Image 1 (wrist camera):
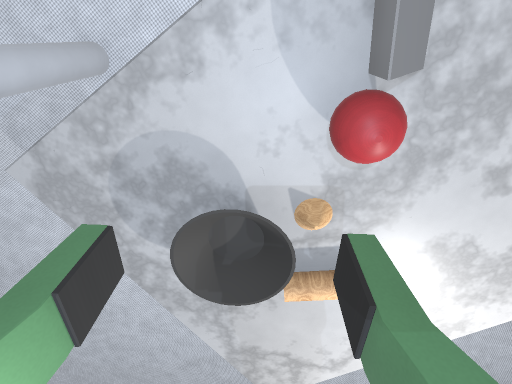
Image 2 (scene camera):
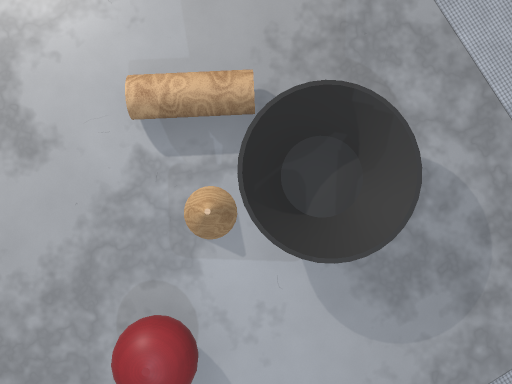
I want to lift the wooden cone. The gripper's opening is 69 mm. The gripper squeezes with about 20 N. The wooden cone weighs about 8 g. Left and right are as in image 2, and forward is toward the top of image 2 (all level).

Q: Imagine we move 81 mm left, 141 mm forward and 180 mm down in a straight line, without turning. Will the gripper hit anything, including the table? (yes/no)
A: yes
